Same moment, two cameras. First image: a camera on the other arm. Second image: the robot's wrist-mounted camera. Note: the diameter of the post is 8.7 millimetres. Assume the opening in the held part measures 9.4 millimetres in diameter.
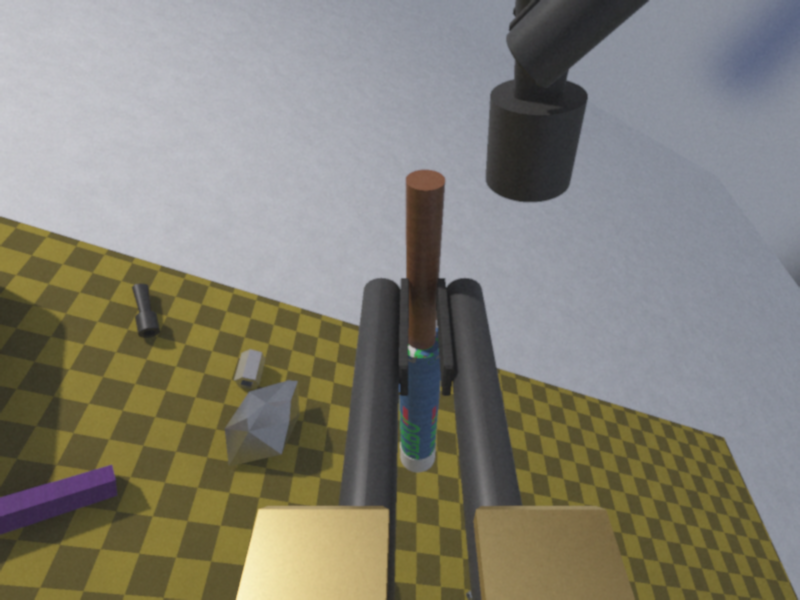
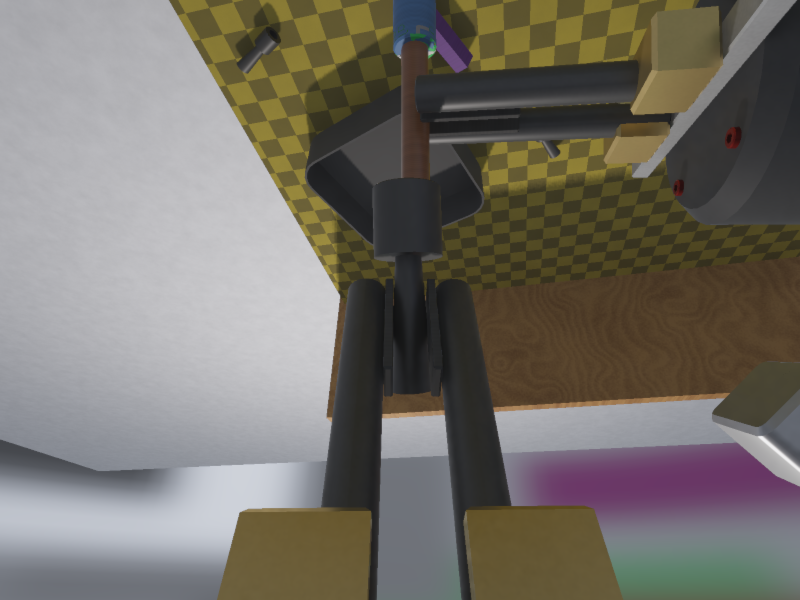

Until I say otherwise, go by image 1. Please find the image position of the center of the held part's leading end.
[526, 180]
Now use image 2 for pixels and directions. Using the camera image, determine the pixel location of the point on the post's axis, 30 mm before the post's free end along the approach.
[416, 308]
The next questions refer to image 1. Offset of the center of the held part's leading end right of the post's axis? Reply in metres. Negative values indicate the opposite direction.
0.022
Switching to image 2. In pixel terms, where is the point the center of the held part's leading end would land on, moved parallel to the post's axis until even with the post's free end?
[406, 185]
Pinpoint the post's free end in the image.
[416, 210]
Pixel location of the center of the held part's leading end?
[406, 188]
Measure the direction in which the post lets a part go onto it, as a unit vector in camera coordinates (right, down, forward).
[-0.01, -0.99, 0.13]
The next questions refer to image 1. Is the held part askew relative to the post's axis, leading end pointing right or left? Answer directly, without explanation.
Right
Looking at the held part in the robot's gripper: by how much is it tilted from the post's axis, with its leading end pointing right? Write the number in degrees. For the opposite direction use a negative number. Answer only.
4
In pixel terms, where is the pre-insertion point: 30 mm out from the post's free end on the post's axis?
[429, 22]
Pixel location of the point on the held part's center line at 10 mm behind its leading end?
[532, 135]
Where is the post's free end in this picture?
[425, 179]
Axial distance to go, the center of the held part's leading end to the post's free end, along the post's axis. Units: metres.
0.001 m
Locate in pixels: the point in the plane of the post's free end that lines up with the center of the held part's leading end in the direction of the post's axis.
[526, 183]
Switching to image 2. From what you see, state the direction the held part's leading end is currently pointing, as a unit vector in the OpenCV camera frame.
[-0.03, -1.00, 0.06]
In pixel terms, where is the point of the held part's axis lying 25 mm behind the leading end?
[409, 284]
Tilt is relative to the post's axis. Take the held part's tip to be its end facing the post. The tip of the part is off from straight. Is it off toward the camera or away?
toward
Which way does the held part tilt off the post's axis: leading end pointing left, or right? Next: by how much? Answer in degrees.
1° left
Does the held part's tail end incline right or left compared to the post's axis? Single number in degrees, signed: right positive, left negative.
1
